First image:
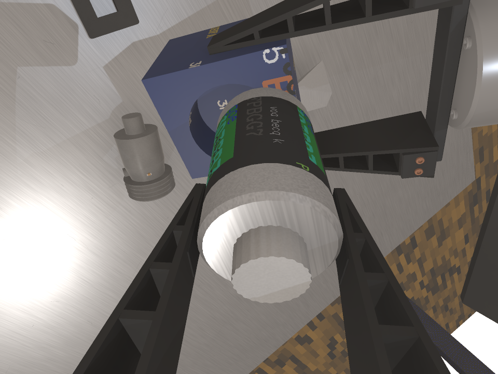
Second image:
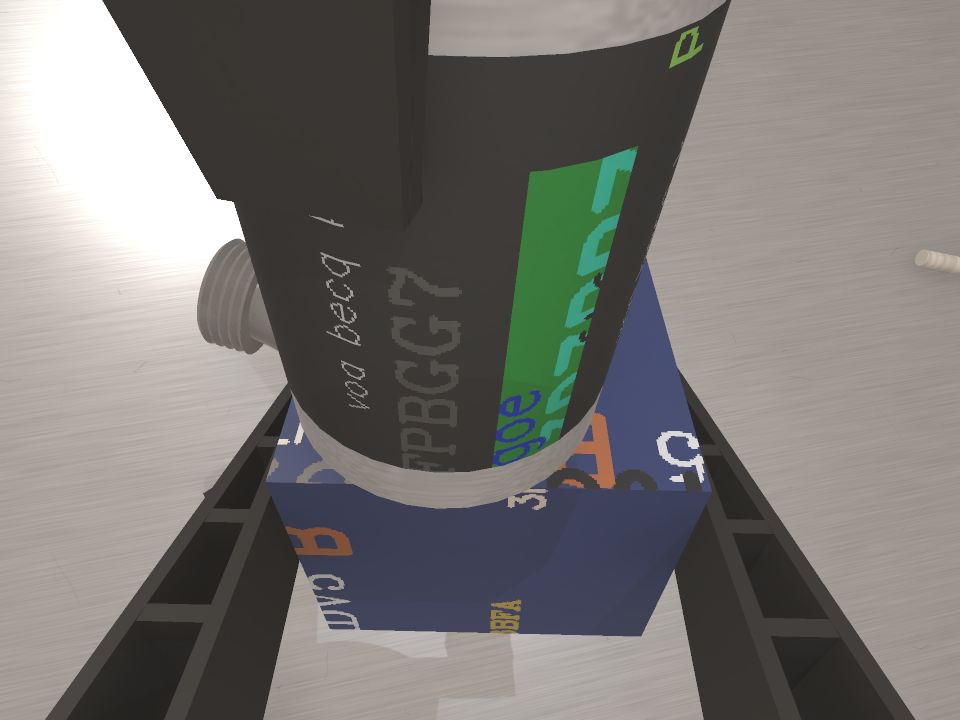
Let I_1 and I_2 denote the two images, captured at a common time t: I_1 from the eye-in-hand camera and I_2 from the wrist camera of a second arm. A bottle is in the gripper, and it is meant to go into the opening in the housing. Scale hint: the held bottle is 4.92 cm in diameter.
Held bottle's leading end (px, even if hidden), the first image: [263, 131]
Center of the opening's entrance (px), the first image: [235, 128]
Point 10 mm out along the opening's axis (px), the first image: [233, 139]
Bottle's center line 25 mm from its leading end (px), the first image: [265, 158]
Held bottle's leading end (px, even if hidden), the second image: [447, 379]
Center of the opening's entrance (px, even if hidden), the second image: [471, 330]
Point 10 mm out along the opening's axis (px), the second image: [471, 287]
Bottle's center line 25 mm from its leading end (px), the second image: [449, 265]
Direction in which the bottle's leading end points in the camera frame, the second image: [-0.05, 0.65, 0.76]
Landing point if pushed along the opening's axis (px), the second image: [447, 388]
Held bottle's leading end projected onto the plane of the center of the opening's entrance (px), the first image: [264, 128]
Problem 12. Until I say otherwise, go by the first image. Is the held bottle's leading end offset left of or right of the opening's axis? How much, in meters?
0.015 m right
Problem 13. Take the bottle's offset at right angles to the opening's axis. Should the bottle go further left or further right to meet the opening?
left
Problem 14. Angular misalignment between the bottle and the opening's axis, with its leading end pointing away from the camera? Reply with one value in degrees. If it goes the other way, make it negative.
4
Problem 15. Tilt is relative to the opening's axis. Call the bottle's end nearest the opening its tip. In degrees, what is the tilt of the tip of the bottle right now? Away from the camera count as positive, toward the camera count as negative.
+4°
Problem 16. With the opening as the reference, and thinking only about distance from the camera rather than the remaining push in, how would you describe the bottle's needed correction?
Further from the camera
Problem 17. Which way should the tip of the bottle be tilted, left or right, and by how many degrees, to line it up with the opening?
Right, 3 degrees
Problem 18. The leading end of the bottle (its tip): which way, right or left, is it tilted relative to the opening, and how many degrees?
Left, 3°
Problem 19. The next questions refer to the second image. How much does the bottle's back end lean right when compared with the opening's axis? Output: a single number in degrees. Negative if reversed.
3
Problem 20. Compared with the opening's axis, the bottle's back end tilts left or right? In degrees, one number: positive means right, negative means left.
3
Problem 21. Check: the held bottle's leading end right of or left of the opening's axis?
Left
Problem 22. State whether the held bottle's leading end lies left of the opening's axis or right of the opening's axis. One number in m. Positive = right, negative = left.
-0.005
